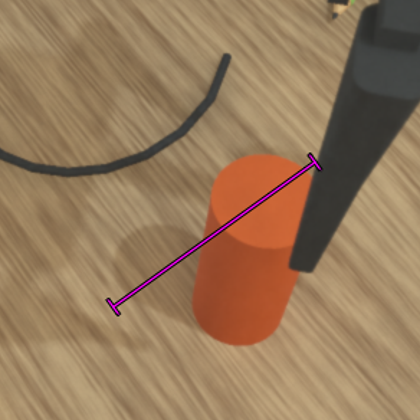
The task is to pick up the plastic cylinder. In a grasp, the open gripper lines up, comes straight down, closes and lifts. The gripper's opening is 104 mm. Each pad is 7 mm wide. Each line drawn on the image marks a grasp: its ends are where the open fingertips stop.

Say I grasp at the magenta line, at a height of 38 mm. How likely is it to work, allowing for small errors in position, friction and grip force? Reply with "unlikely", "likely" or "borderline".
unlikely
